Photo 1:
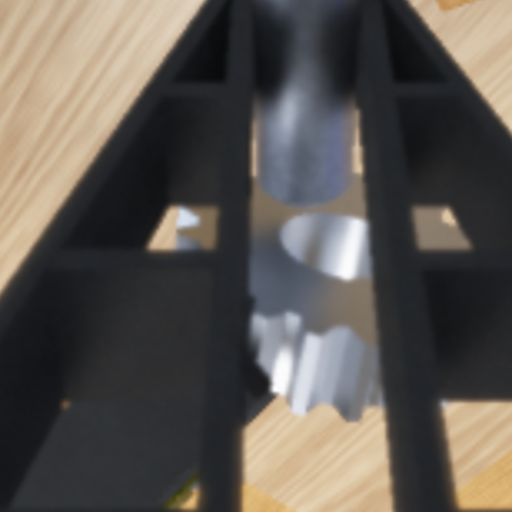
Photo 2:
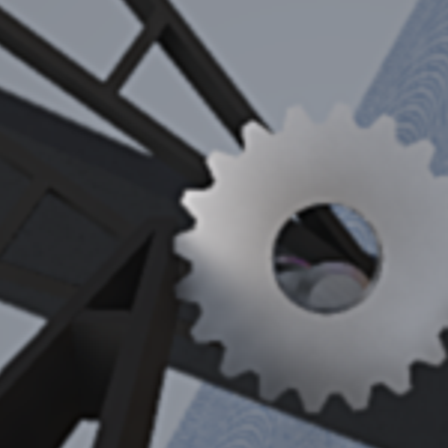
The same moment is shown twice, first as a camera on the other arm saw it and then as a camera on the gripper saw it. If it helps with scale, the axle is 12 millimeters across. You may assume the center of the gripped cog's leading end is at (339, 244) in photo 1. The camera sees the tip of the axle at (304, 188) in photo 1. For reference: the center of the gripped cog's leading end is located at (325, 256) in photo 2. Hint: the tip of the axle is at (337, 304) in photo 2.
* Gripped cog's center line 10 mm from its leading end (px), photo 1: (323, 314)
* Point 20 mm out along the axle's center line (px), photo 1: (304, 316)
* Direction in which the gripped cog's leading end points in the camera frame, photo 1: [0.17, -0.93, -0.34]
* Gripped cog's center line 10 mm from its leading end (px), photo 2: (327, 258)
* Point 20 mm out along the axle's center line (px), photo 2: (372, 302)
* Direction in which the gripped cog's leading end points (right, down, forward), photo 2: [-0.02, -0.05, 1.00]
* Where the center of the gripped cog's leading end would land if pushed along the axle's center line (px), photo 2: (319, 257)
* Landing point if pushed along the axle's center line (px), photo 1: (339, 215)
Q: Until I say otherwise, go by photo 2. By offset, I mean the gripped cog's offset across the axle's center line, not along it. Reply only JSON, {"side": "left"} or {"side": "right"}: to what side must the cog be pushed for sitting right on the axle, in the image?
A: {"side": "right"}
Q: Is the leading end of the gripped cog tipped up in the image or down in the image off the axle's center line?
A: Up
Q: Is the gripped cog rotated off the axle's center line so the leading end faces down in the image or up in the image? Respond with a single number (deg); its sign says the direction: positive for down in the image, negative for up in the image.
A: -5
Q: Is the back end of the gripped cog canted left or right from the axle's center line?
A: Left
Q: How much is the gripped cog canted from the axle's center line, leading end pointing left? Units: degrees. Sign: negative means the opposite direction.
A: -10
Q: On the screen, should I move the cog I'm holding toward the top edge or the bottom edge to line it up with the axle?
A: bottom
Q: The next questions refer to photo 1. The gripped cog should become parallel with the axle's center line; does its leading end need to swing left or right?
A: Left
